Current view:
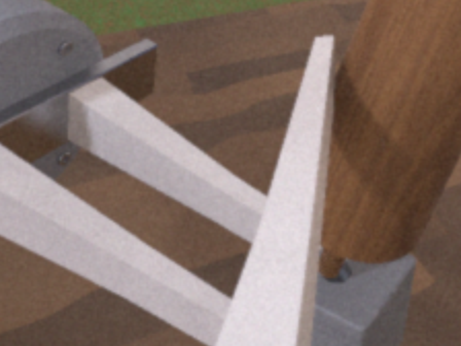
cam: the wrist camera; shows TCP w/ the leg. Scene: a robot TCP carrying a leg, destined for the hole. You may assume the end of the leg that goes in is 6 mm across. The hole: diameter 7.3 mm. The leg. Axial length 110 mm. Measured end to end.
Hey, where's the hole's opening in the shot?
[336, 271]

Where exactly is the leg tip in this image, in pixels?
[327, 268]

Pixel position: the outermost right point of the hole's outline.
[351, 272]

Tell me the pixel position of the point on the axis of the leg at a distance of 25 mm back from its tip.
[362, 193]

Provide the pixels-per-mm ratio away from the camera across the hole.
3.1

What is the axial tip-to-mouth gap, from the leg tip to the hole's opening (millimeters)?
3.0

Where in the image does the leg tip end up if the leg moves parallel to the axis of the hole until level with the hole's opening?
[326, 278]

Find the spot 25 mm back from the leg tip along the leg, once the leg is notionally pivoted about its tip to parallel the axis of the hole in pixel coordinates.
[337, 186]

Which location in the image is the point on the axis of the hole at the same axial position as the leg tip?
[337, 261]

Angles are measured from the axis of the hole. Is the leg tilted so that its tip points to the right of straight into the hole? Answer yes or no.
no

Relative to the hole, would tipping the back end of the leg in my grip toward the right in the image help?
No

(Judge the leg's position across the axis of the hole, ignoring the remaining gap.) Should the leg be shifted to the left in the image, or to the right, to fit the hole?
It should be shifted to the right.

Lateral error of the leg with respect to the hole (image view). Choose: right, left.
Left

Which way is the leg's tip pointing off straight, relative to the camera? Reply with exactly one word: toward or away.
away

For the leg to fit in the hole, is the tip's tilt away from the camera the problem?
Yes

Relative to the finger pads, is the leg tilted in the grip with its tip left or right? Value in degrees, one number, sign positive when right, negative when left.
-21

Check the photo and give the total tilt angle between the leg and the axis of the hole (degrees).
14
